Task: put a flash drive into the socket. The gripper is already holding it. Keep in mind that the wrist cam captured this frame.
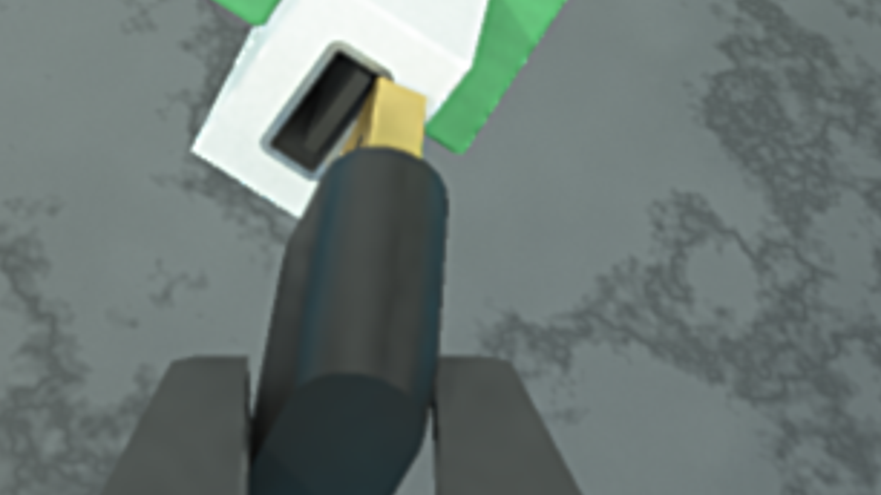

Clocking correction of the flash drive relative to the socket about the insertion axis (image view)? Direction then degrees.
CW 9 deg

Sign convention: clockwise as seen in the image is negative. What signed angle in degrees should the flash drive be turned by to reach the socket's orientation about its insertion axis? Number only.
-9

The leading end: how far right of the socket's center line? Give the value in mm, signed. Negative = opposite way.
4.9

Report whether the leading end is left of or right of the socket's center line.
right

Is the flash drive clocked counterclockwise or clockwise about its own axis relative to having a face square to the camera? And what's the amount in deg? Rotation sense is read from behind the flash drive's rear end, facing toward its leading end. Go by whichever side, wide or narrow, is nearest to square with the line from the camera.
16° clockwise

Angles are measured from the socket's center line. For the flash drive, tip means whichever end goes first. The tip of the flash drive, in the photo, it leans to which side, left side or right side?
left

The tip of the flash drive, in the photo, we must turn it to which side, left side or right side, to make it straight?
right

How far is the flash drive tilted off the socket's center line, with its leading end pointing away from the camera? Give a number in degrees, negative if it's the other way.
-1

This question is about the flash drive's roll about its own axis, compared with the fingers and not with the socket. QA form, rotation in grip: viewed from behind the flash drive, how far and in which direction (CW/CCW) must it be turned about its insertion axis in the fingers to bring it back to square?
22° CCW

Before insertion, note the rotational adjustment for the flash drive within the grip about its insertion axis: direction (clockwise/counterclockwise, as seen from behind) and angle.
Counterclockwise, 22°

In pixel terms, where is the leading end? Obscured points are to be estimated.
x=377, y=137

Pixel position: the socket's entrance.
x=325, y=112

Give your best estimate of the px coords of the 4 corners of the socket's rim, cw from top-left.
x=338, y=46, x=386, y=77, x=313, y=174, x=267, y=144

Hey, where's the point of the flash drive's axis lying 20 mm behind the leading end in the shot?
x=355, y=298

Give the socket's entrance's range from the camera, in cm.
14.4 cm

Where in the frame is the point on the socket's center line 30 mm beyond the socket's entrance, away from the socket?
x=236, y=342

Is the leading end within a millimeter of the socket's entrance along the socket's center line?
yes

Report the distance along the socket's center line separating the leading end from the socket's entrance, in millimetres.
0.7

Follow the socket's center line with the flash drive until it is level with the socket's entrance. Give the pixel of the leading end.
x=378, y=132

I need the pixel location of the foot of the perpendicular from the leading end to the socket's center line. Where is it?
x=324, y=116

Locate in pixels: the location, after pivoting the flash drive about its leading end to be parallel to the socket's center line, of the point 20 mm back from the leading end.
x=329, y=284

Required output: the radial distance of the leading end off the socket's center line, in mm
4.9
